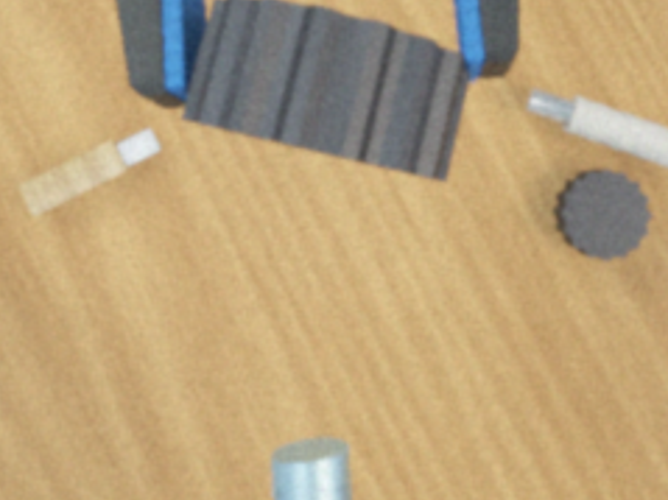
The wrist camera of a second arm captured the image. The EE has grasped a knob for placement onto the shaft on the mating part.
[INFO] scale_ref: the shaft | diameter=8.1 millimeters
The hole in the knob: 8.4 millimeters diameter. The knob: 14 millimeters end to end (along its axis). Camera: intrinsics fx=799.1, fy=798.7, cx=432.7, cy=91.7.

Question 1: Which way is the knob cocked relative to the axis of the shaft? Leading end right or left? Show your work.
Leading end at (316, 152)
10 mm back along its center line: (337, 68)
If it were straight, that would be at (310, 66)
The difference has a component of 26.4 px right
At about 8.67 px/mm, that's 26.4 / 8.67 = 3.0 mm
Its rear end leans asin(3.0 / 10) = 17° that way, so its leading end points left
So: left
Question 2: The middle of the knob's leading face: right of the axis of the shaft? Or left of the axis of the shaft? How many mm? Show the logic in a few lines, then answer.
Leading end at (316, 152), shaft at (310, 450)
Gap along the axis ≈ 31.6 mm
Pushed straight on, it lands at (335, 436)
Its miss has a component of 25.8 px right
Scale that way ≈ 9.39 px/mm
Offset = 25.8 / 9.39 = 2.7 mm
So: 2.7 mm right
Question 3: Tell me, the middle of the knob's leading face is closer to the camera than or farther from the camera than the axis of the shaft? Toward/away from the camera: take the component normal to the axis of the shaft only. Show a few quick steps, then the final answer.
Leading end at (316, 152), shaft at (310, 450)
Gap along the axis ≈ 31.6 mm
Pushed straight on, it lands at (335, 436)
Its miss has a component of 9.8 px farther from the camera
Scale that way ≈ 2.88 px/mm
Offset = 9.8 / 2.88 = 3.4 mm
So: farther
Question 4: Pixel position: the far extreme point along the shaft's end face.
(309, 438)
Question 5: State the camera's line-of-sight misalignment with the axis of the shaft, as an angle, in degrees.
73
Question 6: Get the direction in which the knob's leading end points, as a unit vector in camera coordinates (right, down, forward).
[-0.23, 0.97, -0.11]
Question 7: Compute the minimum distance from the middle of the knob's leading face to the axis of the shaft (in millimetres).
4.4
